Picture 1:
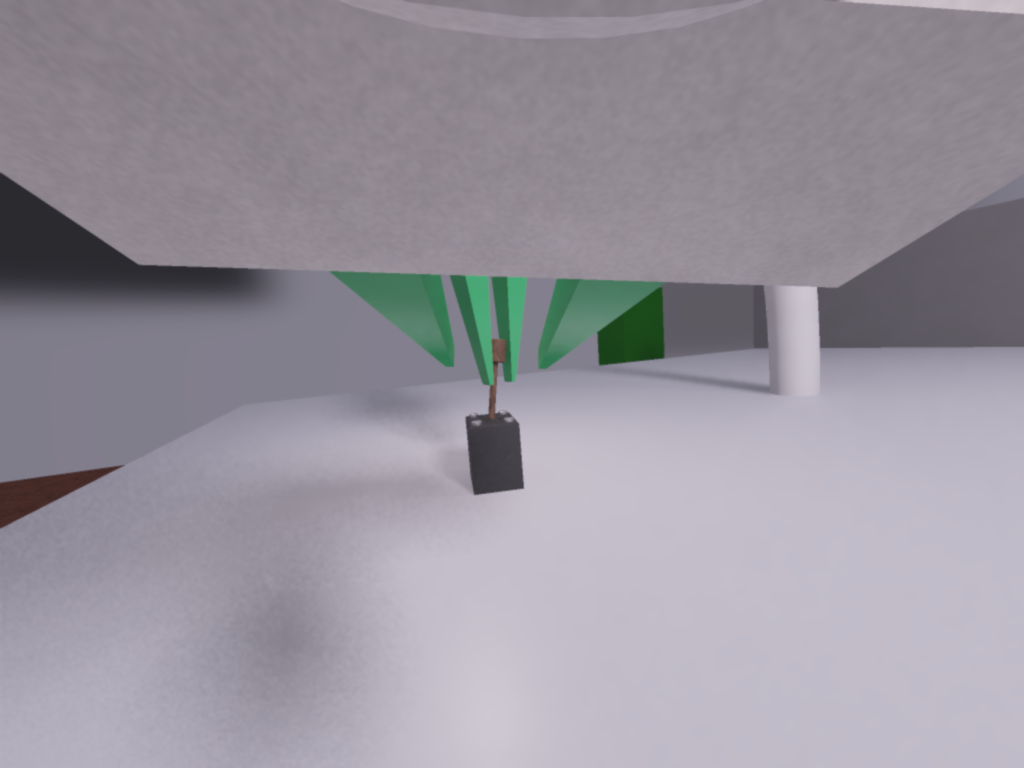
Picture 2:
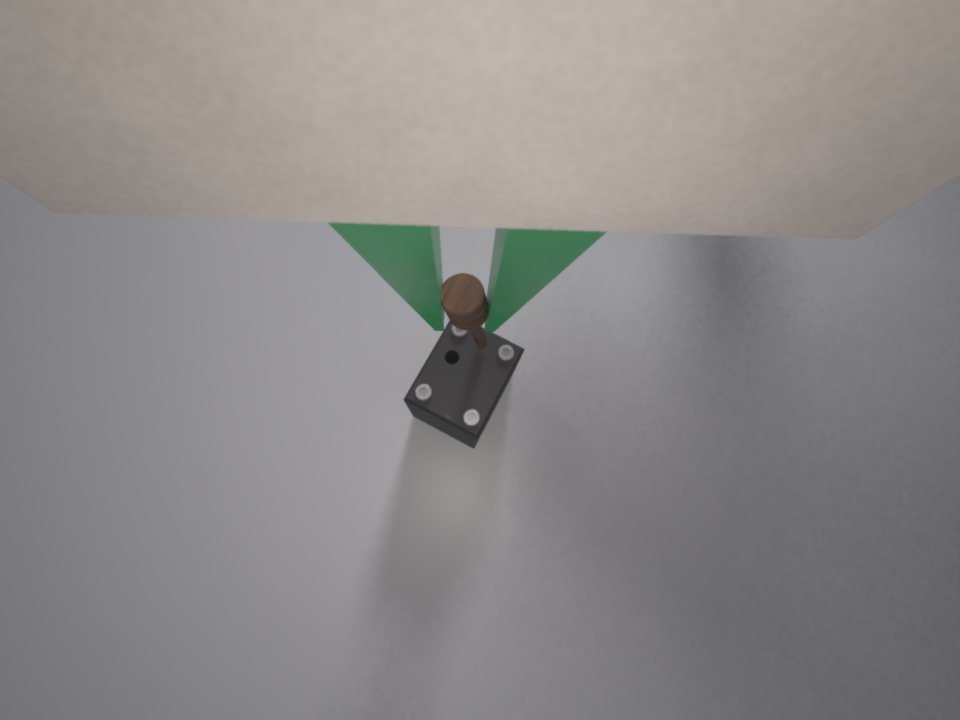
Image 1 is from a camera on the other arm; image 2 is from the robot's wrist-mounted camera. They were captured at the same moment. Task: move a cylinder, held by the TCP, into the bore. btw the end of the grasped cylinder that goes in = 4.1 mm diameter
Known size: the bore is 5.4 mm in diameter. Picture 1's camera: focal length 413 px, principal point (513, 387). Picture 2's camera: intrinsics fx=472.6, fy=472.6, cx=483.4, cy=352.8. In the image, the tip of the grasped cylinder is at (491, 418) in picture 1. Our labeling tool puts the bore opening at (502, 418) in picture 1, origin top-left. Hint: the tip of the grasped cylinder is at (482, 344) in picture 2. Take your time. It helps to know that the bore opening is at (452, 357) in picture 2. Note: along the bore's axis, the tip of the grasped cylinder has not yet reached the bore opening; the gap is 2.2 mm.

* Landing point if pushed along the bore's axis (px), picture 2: (481, 346)
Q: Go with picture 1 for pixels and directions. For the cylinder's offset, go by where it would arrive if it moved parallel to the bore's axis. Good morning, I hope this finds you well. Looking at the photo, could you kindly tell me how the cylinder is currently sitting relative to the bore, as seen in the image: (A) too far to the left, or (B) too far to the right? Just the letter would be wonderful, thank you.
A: A
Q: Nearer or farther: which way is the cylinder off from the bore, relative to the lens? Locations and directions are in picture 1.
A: Nearer
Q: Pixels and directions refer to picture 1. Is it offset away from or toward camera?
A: Toward
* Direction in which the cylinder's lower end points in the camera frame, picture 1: [-0.06, 1.00, 0.01]
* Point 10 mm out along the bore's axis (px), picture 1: (501, 402)
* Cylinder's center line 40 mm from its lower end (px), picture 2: (465, 303)
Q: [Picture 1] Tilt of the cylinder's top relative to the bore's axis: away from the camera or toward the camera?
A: Away
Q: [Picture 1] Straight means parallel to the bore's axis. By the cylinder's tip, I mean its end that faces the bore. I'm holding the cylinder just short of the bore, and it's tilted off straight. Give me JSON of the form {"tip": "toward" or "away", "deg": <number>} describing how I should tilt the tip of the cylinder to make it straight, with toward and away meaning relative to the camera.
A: {"tip": "away", "deg": 6}
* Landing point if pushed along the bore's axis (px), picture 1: (491, 422)
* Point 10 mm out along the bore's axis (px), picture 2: (451, 349)
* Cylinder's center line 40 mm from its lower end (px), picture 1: (495, 352)
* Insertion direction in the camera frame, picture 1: [0.07, 0.99, 0.12]
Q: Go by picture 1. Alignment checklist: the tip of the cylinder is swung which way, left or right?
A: left
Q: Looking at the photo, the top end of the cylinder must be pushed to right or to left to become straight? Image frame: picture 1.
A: left
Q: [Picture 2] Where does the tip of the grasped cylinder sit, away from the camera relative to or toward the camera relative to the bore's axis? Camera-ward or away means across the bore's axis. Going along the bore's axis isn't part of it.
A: Away
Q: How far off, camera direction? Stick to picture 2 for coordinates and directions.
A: 5 mm too far from the camera.
